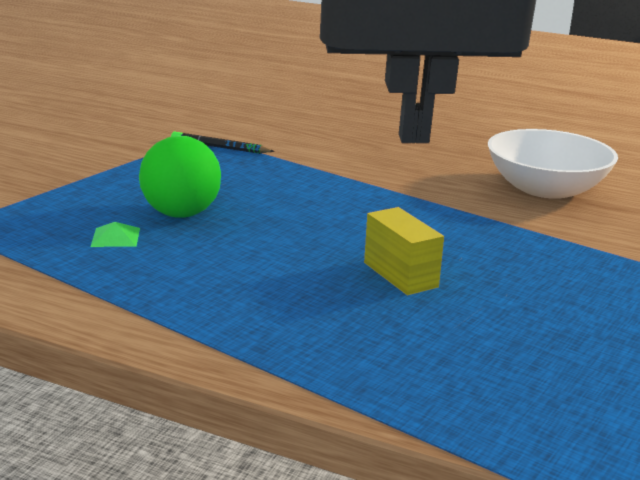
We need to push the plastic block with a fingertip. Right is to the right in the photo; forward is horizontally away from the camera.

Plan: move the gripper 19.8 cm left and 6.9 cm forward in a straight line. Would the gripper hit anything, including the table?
No.
